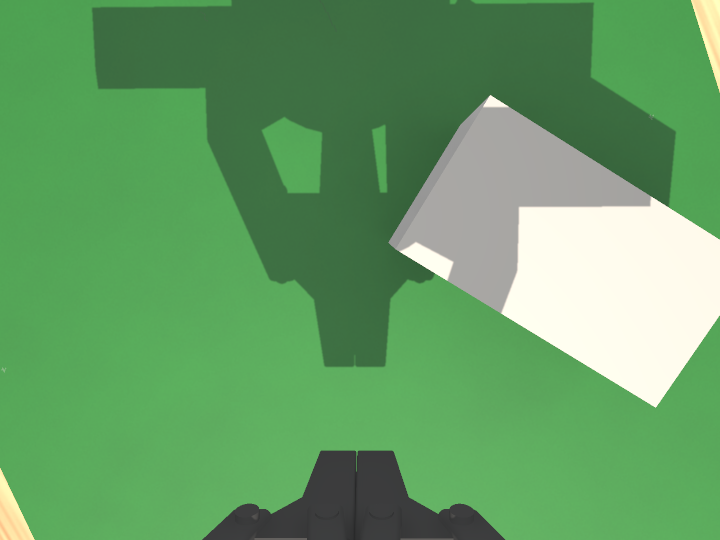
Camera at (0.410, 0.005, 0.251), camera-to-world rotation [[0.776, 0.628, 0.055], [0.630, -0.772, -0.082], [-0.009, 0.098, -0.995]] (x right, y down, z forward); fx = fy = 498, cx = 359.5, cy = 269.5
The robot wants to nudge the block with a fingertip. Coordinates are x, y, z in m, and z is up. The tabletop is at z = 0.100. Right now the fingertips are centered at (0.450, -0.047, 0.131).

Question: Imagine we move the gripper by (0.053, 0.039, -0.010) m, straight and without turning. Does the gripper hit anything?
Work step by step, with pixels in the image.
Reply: Path of the gripper's tip: (357, 483) to (597, 474)
Height above the table: 0.031 m to 0.021 m
Nothing is in the way.
Answer: No
